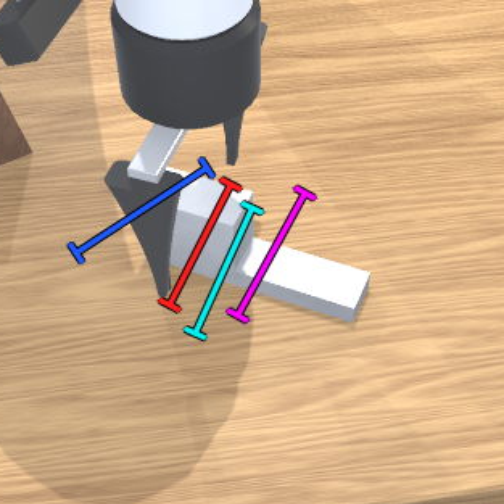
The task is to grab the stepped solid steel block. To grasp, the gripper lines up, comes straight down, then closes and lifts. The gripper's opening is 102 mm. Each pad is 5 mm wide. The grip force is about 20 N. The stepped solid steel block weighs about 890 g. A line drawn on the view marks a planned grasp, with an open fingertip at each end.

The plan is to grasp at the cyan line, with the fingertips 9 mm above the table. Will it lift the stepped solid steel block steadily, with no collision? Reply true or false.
true
